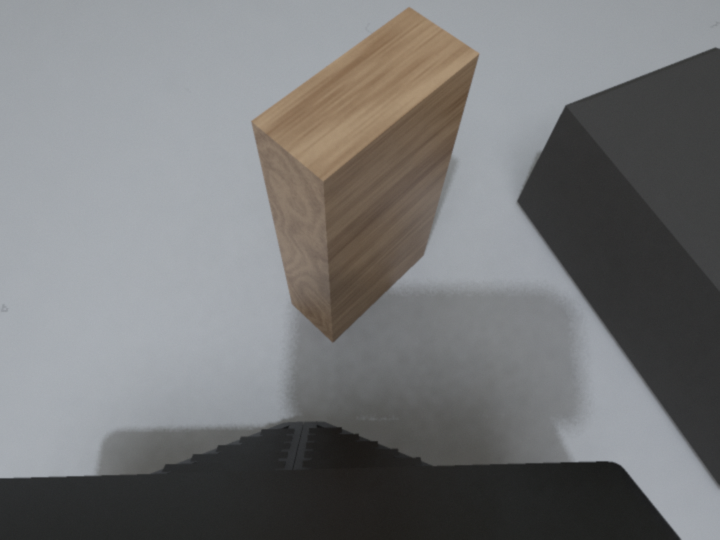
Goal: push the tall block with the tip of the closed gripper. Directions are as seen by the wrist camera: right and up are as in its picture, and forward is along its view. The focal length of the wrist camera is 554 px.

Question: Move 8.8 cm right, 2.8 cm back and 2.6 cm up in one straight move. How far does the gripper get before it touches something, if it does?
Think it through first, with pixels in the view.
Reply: Path of the gripper's tip: (304, 435) to (713, 351)
Height above the table: 1.5 cm to 5.4 cm
Nothing is in the way.
Answer: All the way
